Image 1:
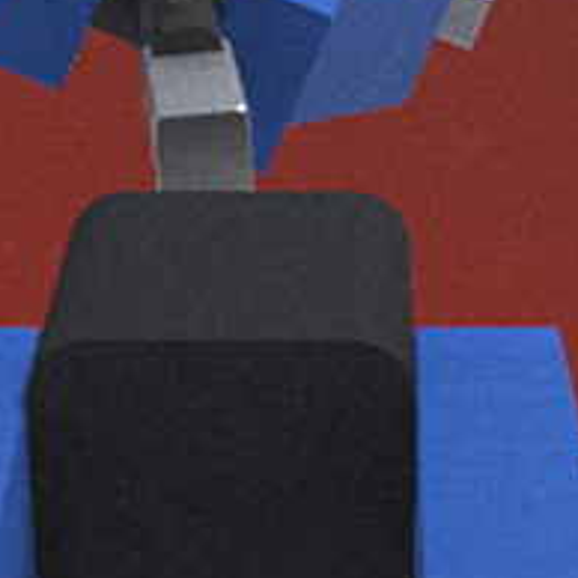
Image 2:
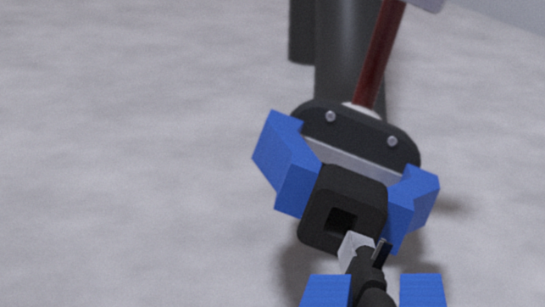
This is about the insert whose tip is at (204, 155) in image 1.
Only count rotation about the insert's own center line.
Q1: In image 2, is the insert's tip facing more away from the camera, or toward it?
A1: away
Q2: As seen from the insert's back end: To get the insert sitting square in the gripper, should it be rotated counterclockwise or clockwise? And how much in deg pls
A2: 27 degrees counterclockwise
